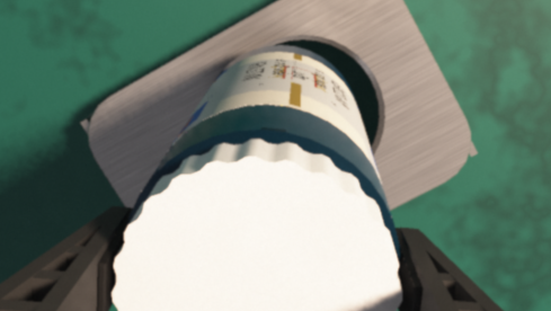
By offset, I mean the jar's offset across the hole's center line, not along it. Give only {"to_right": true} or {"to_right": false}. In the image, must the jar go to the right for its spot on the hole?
{"to_right": true}

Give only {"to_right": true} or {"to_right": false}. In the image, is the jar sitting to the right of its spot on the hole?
{"to_right": false}

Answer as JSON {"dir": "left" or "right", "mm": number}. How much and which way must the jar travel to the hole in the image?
{"dir": "right", "mm": 8.3}

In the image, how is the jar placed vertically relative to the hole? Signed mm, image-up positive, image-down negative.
+1.9 mm

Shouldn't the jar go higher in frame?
No

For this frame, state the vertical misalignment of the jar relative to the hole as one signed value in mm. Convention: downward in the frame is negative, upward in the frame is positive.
+1.9 mm
